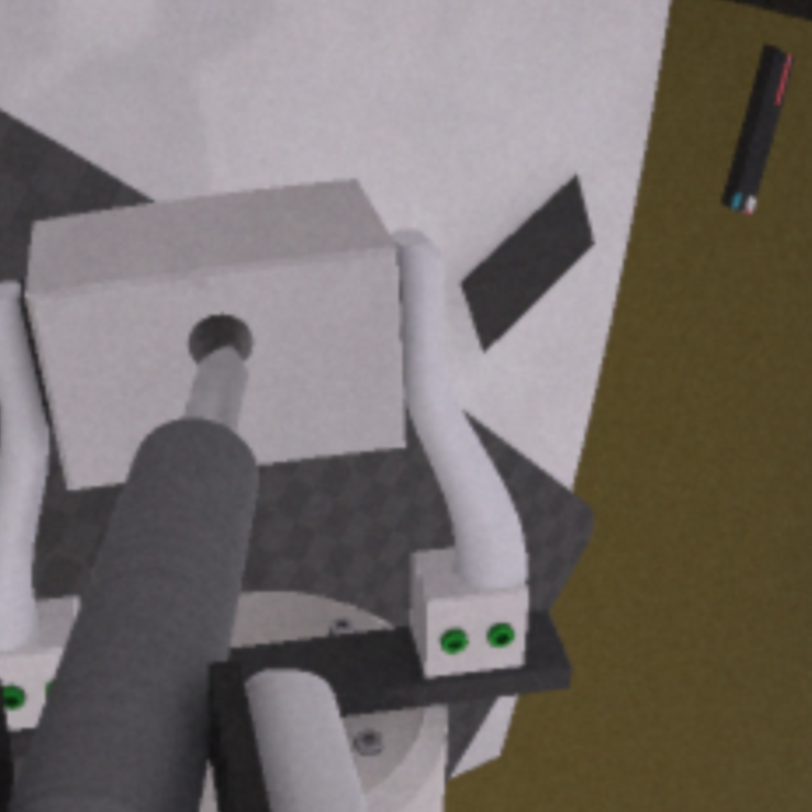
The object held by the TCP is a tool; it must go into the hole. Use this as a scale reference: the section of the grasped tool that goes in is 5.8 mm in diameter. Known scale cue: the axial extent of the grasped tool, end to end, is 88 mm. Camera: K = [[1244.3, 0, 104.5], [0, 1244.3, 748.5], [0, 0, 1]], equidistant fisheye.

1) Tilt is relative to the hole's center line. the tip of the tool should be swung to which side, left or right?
left
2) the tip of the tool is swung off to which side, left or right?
right
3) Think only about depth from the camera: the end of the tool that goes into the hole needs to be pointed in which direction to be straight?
Toward the camera
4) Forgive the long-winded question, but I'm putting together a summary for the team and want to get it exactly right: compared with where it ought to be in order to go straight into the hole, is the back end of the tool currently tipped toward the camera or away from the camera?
Toward
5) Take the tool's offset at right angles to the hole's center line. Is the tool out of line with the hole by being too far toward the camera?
Yes
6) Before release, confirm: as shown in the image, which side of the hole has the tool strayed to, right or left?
Right
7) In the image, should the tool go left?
Yes
